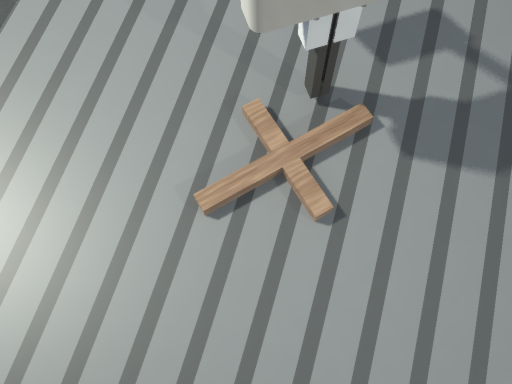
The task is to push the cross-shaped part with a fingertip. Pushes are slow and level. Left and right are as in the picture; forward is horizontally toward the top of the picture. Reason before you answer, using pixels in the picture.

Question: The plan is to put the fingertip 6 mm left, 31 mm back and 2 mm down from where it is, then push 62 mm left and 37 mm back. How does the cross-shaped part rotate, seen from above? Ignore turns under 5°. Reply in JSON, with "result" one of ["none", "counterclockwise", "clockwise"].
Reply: Center of mass: (285, 157)
Path: (310, 121) to (239, 159)
Looking along the push, its line passes 19 mm right of the center of mass.
Pushing on the right turns it counterclockwise.
Answer: {"result": "counterclockwise"}
